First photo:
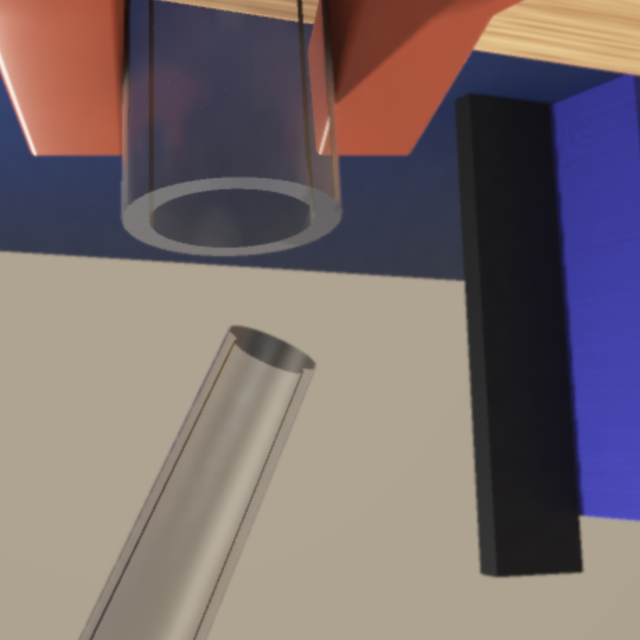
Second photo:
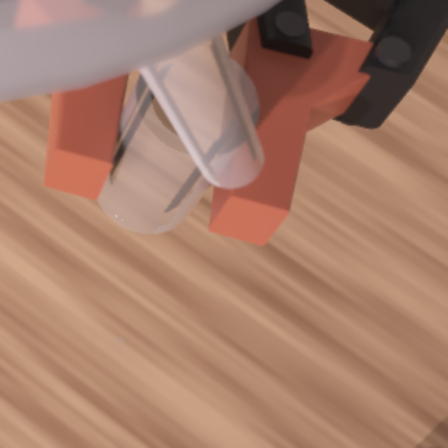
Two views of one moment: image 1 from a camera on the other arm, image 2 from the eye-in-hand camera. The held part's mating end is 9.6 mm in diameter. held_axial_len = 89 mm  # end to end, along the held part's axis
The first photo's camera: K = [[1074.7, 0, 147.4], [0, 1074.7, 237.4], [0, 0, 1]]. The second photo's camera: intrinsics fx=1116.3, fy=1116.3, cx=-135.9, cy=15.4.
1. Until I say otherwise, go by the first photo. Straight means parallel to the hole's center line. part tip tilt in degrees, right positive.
25
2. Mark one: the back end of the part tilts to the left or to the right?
left
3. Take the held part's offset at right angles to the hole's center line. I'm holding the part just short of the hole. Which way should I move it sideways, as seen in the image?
Left.
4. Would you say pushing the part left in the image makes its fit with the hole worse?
No
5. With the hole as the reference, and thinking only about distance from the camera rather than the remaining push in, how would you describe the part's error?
Further from the camera than the target
